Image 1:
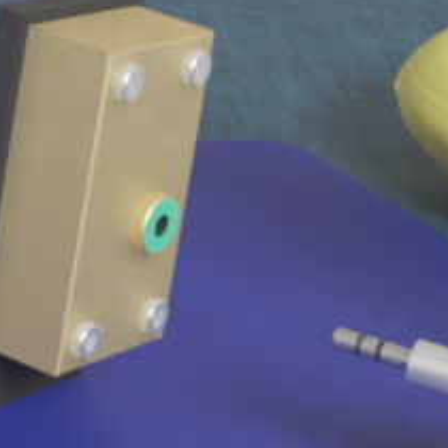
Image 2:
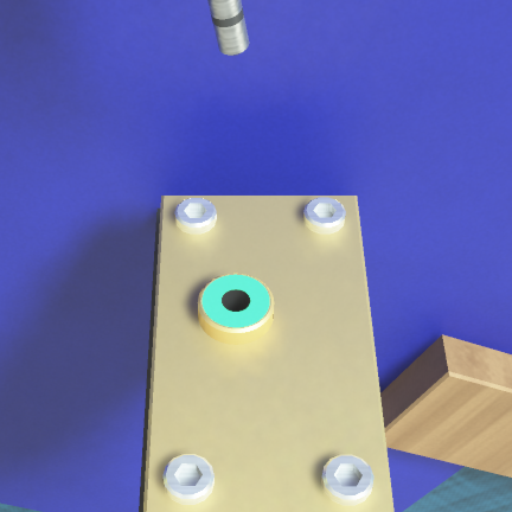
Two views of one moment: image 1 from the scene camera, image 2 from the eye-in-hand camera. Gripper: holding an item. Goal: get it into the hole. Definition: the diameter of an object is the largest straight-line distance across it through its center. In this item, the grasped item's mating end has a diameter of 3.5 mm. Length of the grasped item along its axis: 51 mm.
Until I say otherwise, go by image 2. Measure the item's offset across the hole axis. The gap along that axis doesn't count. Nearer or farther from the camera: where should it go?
nearer
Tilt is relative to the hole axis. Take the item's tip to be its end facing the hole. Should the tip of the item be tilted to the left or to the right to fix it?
The tip should be tilted to the left.
